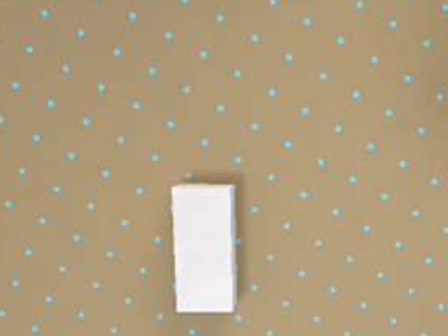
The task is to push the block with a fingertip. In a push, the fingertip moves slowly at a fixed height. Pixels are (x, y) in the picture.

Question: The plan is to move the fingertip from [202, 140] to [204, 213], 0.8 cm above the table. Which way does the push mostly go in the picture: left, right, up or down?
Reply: down

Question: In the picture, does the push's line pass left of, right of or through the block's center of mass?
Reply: Through it

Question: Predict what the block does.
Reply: It slides along with almost no turn.
